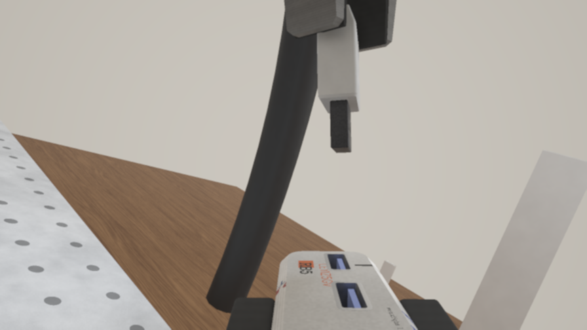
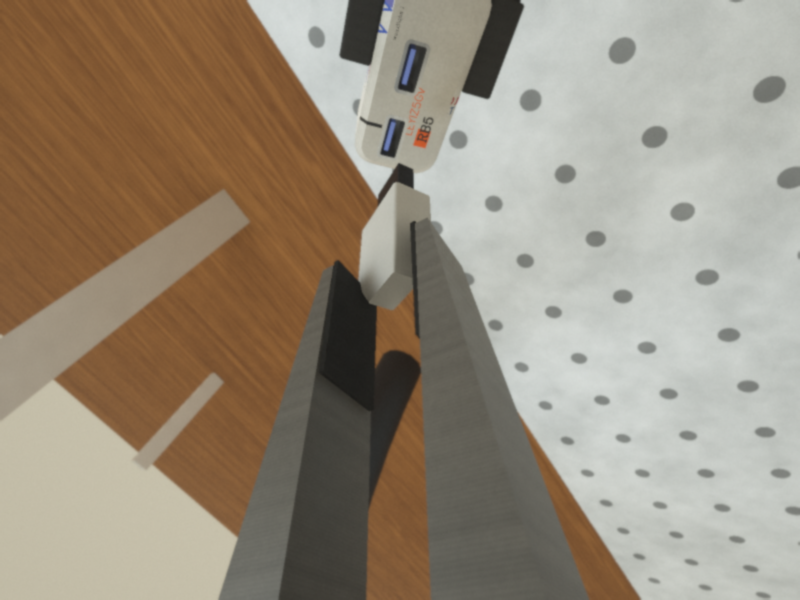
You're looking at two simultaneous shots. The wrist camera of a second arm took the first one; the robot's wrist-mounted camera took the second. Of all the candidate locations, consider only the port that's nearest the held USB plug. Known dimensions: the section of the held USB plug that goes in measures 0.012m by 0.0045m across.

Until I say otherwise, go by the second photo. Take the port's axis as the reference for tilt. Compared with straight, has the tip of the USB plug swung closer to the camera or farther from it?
closer
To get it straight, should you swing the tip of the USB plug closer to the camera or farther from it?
farther
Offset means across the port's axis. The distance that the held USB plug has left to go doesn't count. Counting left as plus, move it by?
0.7 mm
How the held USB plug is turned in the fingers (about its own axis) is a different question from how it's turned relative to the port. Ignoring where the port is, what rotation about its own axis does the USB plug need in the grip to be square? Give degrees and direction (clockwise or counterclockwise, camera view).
30° clockwise
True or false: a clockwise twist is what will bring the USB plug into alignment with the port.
False
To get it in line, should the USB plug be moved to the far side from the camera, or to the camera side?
To the far side from the camera, 3.1 mm.
